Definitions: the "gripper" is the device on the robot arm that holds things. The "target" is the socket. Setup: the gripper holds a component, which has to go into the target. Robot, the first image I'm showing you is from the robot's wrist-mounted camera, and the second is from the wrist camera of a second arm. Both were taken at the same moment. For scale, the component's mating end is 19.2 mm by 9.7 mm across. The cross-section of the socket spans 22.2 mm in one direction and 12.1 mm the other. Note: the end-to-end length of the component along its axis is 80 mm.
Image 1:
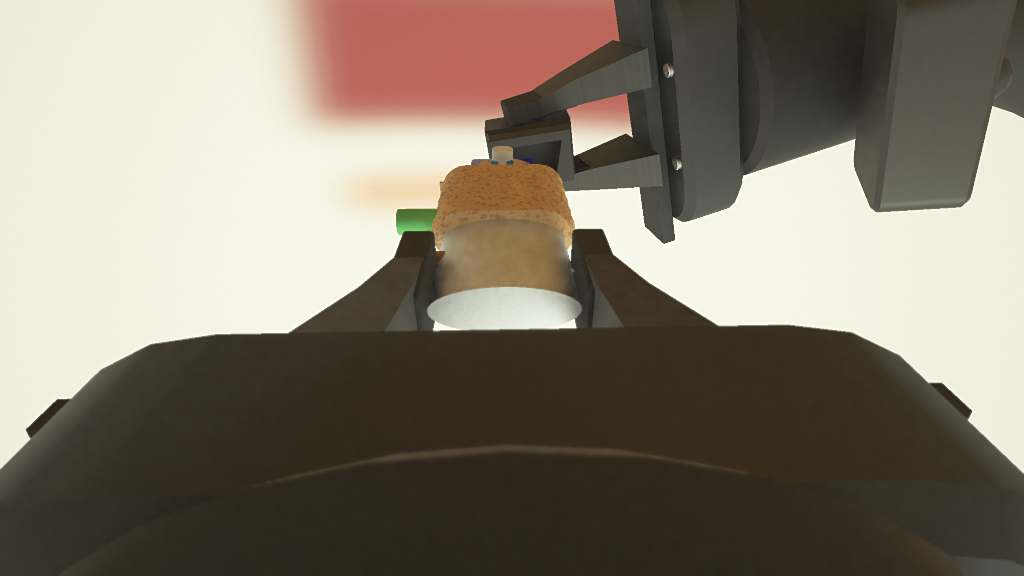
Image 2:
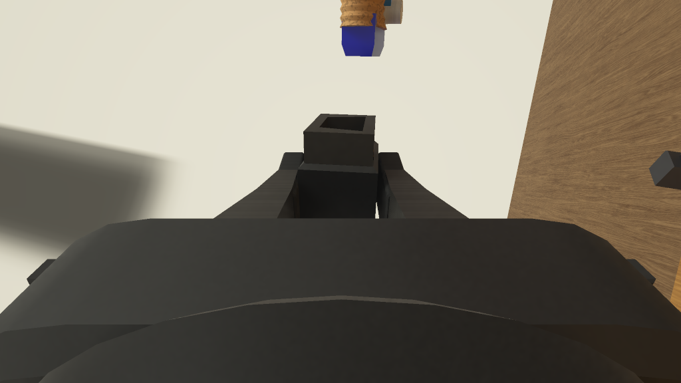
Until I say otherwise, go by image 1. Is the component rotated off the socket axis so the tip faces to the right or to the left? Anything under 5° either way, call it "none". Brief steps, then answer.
Tip at (502, 170)
50 mm back along its center line: (503, 239)
If it were straight, that would be at (504, 239)
The difference has a component of 0.6 px to the left
At about 4.17 px/mm, that's 0.6 / 4.17 = 0.1 mm
Its rear end leans asin(0.1 / 50) = 0° that way
=> none
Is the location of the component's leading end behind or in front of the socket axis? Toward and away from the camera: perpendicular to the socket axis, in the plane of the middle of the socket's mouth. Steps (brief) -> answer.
Image 1: tip at (502, 170), socket at (532, 161)
Image 2: tip at (362, 56), socket at (343, 122)
Let g be the gap along the axis, d the offset away from image 1's camera, and s the offset to the right in image 1
s ≈ -10.4 mm
In image 1 it looks 1.0 mm out along the axis: 0.31 g + 0.95 d + 0.09 s = 1.0
In image 2 it looks 19.8 mm out along the axis: 0.98 g + 0.03 d - 0.18 s = 19.8
Solving: g = 18.4 mm, d = -4.0 mm
=> In front
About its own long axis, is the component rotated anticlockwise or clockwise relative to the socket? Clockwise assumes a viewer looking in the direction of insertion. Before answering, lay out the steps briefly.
Across its tip, its midline runs from (478, 171) to (526, 170)
Matched to the socket, that would run from (479, 174) to (526, 167)
So it's rolled about 8° clockwise
=> Clockwise
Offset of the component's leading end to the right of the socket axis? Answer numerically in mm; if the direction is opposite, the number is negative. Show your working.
Tip at (502, 170), socket at (532, 161)
Gap along the axis ≈ 18.3 mm
Pushed straight in, it lands at (502, 153)
Its miss has a component of 29.4 px to the left
Scale that way ≈ 2.82 px/mm
Offset = 29.4 / 2.82 = 10.4 mm
=> -10.4
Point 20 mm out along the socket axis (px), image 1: (536, 180)
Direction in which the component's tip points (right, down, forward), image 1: [-0.02, -0.52, 0.86]
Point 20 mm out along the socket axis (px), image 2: (345, 49)
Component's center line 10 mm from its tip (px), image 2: (364, 19)
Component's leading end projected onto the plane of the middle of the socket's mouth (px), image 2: (360, 117)
